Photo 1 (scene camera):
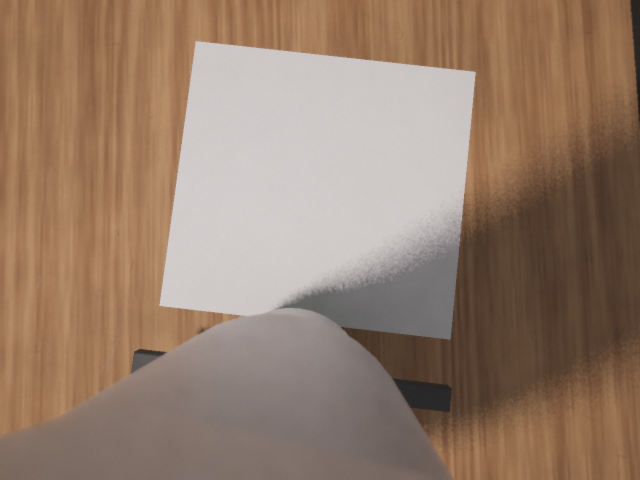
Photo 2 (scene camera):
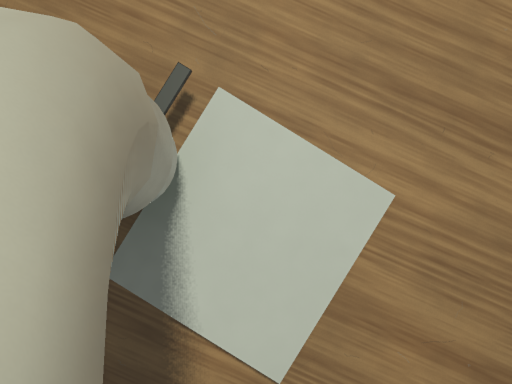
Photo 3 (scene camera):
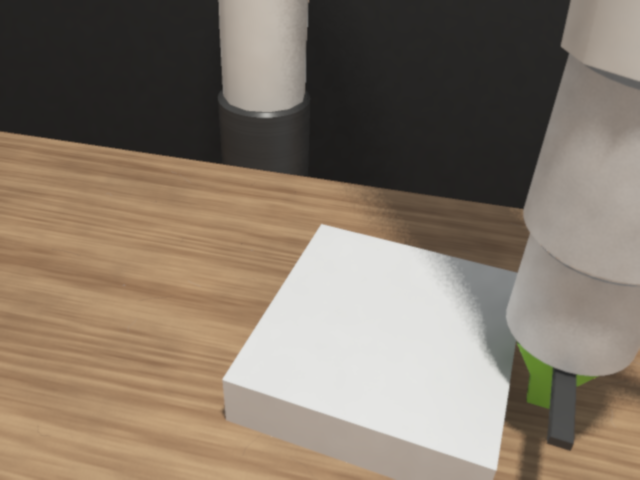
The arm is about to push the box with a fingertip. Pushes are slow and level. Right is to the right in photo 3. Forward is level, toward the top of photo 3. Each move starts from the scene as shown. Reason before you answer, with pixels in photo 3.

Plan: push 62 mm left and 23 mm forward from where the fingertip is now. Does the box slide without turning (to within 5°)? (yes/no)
Center of mass: (387, 342)
Path: (542, 395) to (419, 358)
Looking along the push, its line passes 2 mm left of the center of mass.
That leaves almost no lever to turn it.
Answer: yes

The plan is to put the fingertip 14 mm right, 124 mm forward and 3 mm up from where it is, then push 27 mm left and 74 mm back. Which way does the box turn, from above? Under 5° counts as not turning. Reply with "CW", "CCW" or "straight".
Center of mass: (387, 342)
Path: (510, 246) to (496, 321)
Looking along the push, its line passes 56 mm left of the center of mass.
Pushing on the left turns it clockwise.
Answer: CW
